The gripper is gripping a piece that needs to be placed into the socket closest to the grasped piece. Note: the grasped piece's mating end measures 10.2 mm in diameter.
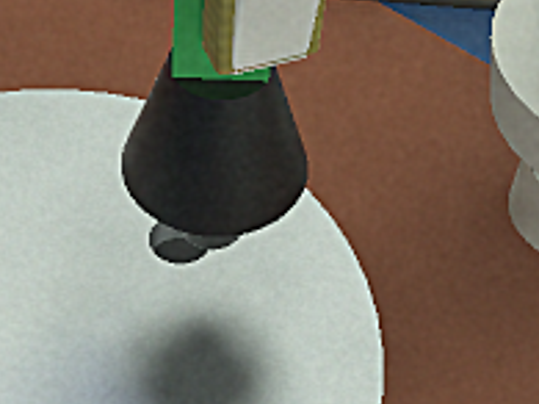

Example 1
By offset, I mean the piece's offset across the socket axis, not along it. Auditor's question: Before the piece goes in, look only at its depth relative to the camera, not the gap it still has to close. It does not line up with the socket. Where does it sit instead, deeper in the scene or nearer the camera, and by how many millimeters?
Nearer the camera, 8.9 mm
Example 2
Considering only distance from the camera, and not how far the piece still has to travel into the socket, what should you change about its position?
Move it farther from the camera
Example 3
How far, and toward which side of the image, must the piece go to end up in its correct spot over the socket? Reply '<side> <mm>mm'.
left 4.8mm
